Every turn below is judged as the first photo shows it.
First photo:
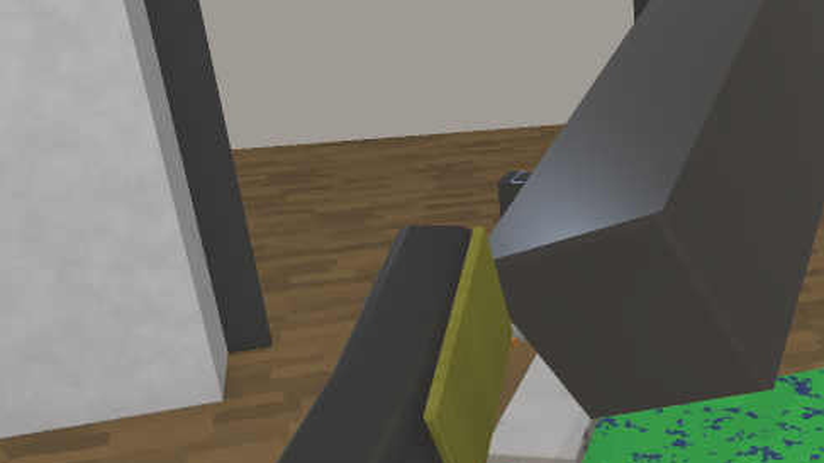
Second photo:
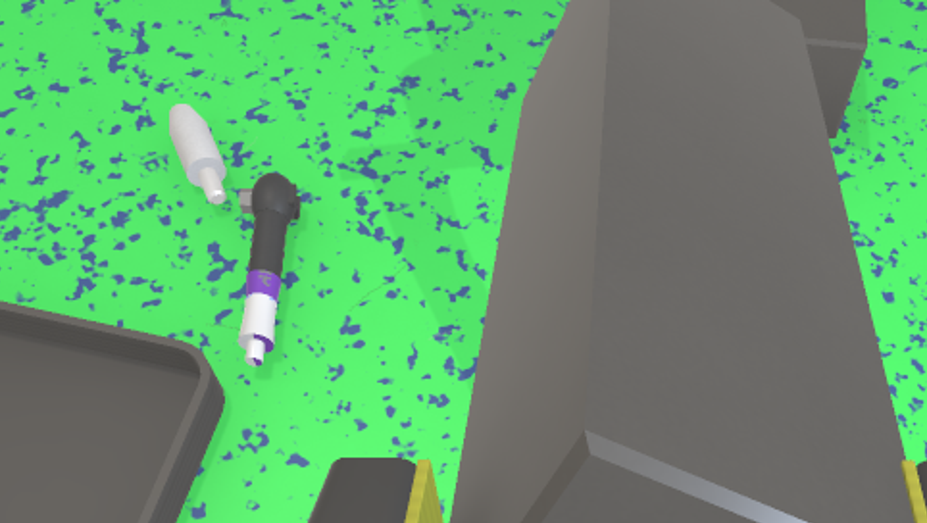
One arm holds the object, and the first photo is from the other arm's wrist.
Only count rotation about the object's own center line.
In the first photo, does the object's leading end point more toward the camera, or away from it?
Toward
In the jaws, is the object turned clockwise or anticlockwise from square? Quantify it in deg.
Anticlockwise, 29.2°
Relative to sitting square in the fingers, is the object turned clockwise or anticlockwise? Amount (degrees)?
Anticlockwise, 29.2°
